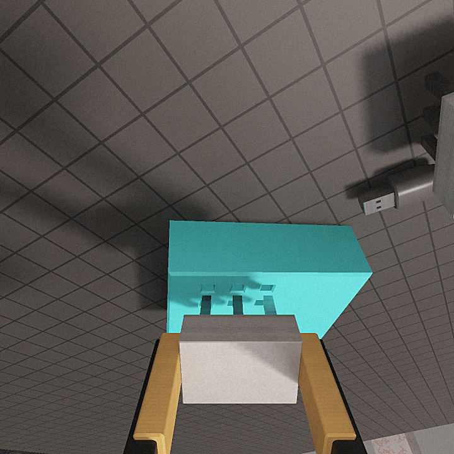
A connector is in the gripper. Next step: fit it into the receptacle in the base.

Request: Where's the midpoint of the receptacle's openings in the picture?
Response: x=235, y=296
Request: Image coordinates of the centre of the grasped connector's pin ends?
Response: x=237, y=311
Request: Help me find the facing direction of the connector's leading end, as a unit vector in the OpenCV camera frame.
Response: [0.00, -0.36, 0.93]
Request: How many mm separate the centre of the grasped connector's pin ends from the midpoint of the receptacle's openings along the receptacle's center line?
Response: 7 mm
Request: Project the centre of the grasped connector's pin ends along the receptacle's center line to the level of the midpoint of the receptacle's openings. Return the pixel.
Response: x=235, y=296
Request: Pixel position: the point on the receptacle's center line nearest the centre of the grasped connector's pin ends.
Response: x=237, y=311
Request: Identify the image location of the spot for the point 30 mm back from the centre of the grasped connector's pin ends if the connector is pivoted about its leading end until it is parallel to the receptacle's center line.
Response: x=247, y=391
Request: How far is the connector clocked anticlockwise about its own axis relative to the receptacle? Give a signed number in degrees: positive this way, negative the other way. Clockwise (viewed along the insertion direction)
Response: 7
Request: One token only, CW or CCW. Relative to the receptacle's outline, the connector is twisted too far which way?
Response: CCW
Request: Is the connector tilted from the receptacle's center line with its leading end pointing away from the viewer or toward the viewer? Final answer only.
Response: away
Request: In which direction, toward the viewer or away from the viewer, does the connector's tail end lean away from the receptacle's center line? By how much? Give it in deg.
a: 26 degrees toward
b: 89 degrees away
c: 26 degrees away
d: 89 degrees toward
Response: a
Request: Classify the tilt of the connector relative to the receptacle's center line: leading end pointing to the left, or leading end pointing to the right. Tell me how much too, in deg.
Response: right, 3 degrees
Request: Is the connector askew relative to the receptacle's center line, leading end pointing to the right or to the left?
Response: right
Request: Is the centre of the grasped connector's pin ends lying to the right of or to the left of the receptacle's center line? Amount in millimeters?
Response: 0 mm
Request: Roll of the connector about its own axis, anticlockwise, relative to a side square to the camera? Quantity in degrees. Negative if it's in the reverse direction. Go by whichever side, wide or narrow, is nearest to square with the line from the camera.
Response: -3
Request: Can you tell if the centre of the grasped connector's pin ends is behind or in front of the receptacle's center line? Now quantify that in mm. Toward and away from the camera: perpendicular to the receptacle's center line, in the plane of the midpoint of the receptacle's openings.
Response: 0 mm
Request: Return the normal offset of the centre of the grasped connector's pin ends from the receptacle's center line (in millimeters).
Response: 0 mm
